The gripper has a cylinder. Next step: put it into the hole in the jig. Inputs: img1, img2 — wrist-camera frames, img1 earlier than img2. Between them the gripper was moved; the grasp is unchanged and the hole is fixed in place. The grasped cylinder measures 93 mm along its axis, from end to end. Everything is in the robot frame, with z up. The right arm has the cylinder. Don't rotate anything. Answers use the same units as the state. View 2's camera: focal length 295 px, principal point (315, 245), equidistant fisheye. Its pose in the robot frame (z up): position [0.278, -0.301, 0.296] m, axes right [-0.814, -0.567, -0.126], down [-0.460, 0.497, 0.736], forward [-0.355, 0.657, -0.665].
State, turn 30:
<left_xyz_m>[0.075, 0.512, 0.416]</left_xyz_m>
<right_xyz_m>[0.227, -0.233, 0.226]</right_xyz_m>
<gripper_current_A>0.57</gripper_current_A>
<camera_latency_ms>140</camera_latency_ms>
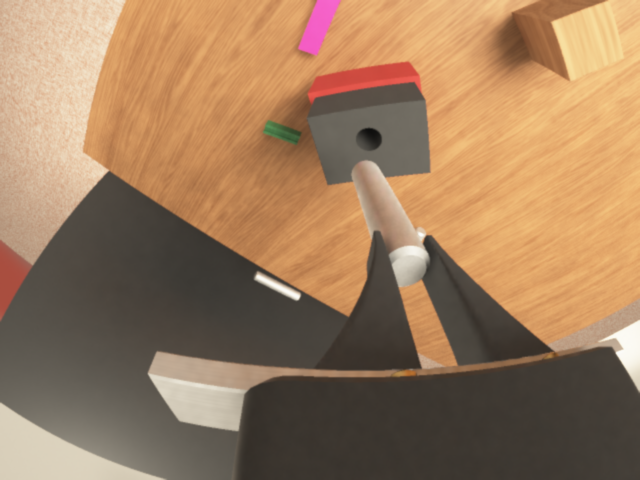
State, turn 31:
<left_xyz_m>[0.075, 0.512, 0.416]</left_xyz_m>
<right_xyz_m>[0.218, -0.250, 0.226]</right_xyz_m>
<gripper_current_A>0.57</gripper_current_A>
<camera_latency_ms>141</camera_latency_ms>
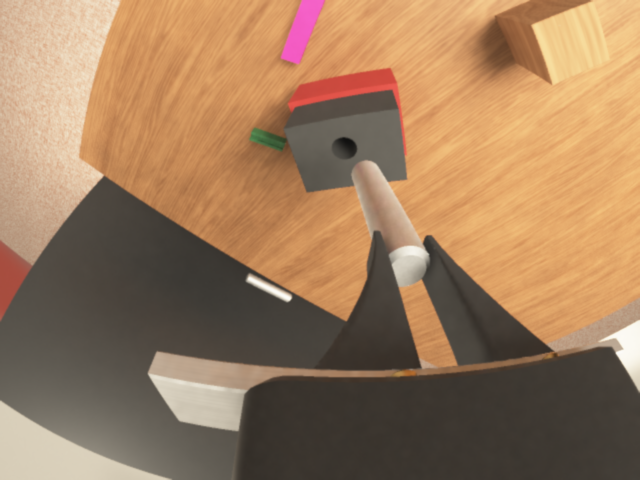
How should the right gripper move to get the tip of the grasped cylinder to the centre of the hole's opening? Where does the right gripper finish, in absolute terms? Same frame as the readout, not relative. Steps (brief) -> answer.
Now at [0.218, -0.250, 0.226]
Move by [0.006, 0.016, -0.045]
x: 0.218 + 0.006 = 0.224
y: -0.250 + 0.016 = -0.234
z: 0.226 - 0.045 = 0.181
Answer: [0.224, -0.234, 0.181]

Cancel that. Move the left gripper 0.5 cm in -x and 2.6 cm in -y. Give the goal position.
[0.070, 0.486, 0.416]
